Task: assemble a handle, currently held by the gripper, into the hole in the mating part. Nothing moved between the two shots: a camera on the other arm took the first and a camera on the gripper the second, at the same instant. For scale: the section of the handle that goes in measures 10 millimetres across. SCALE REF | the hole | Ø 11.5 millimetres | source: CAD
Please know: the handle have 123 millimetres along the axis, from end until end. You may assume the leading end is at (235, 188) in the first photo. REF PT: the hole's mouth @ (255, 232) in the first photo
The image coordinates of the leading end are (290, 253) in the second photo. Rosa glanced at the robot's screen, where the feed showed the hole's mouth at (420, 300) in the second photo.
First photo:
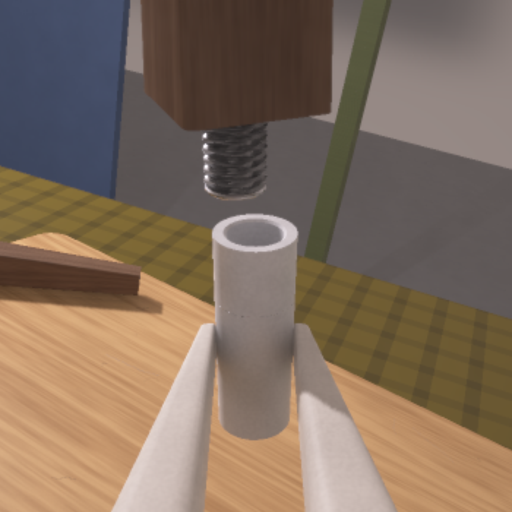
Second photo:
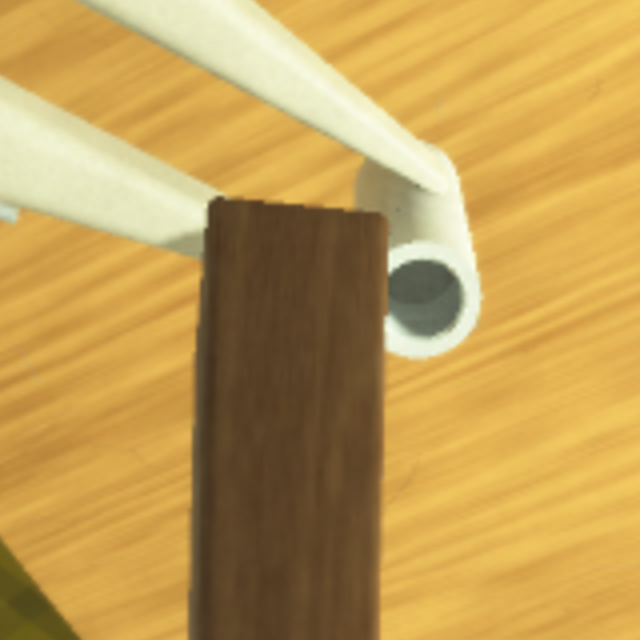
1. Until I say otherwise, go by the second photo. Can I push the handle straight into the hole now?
Not yet. Move the handle 17 mm right and 14 mm away from the camera. Then slide it straight in.
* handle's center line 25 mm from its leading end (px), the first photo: (233, 13)
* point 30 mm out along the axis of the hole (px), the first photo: (255, 72)
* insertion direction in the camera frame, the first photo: [0.00, 0.82, 0.58]
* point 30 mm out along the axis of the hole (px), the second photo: (431, 388)
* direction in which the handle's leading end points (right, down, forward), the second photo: [0.02, -0.55, 0.84]
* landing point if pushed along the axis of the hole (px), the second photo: (292, 207)
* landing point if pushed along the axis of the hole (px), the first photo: (236, 288)
